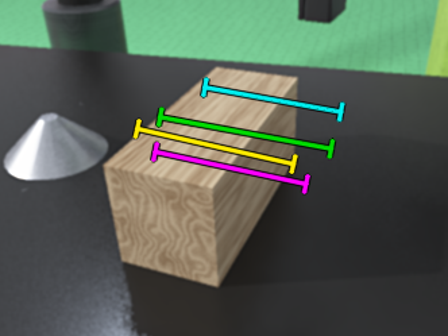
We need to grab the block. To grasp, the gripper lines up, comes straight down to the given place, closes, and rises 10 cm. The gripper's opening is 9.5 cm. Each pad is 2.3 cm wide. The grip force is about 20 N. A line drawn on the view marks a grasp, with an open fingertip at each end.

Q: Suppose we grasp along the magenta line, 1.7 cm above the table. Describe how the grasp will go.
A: It's held firmly, and lifts cleanly.
